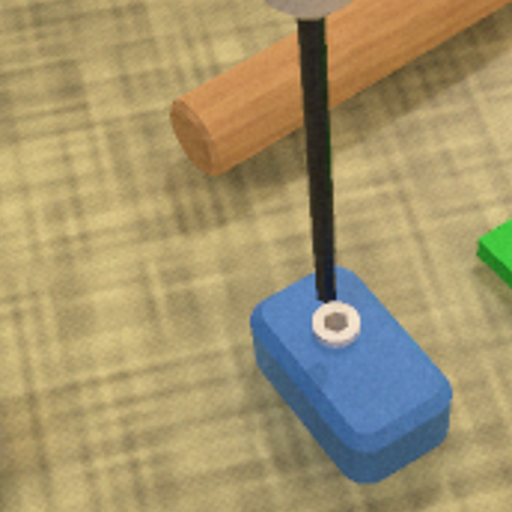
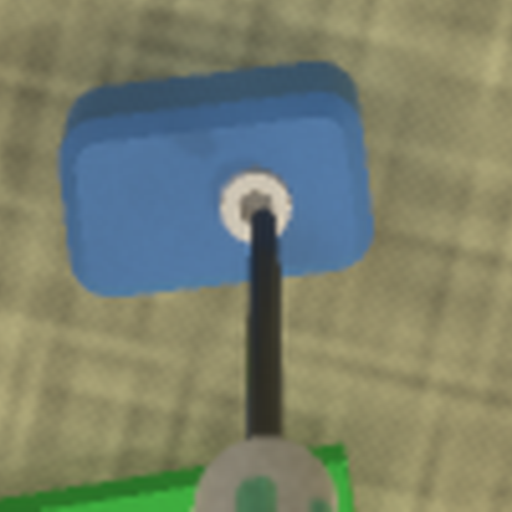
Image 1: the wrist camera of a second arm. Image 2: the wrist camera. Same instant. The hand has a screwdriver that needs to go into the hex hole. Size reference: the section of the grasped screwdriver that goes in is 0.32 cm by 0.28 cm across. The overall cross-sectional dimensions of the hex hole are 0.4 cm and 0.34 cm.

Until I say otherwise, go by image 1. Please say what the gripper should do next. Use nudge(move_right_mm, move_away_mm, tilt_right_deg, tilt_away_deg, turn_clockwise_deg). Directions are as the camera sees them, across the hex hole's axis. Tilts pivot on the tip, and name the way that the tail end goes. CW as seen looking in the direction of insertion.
nudge(1.2, -0.3, 0, 0, -6)
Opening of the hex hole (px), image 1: [335, 321]
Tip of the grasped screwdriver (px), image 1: [326, 296]
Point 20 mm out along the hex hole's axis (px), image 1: [331, 233]
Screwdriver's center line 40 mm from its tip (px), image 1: [314, 87]
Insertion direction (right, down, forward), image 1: [-0.01, 0.47, 0.88]
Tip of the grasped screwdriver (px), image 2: [263, 222]
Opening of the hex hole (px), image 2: [255, 208]
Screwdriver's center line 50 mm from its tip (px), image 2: [265, 475]
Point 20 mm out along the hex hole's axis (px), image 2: [255, 291]
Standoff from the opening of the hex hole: 6 mm
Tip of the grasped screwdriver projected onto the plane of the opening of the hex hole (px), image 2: [263, 199]
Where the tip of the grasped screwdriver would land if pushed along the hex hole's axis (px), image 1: [328, 320]
